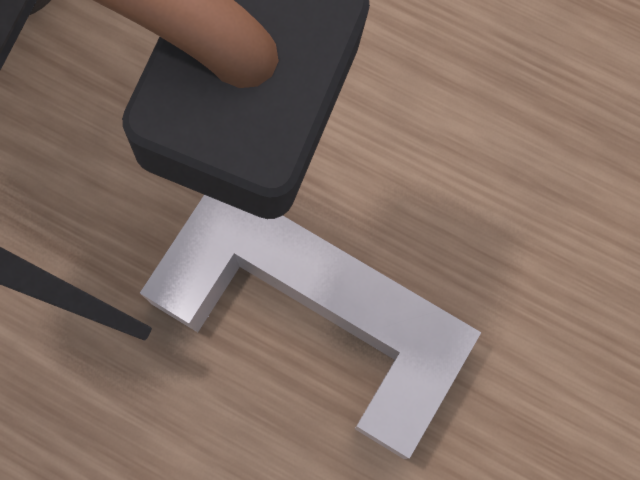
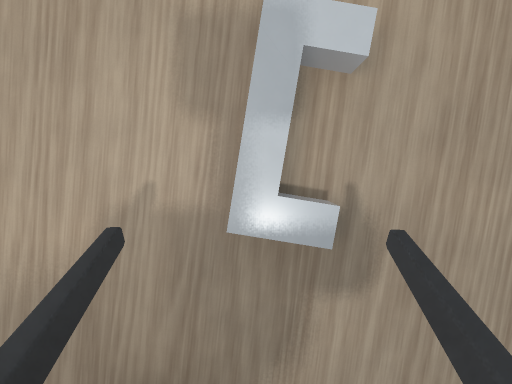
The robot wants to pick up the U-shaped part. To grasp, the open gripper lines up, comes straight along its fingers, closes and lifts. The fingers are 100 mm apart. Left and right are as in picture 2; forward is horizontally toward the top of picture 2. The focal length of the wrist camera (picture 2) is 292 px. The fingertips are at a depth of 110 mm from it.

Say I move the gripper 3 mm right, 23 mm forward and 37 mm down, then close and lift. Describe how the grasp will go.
It's held firmly, and lifts cleanly.

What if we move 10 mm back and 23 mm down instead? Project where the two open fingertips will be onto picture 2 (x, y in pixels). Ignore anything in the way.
(146, 244) and (364, 246)

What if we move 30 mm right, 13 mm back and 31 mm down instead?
(213, 246) and (418, 248)

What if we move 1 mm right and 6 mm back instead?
(126, 249) and (390, 252)
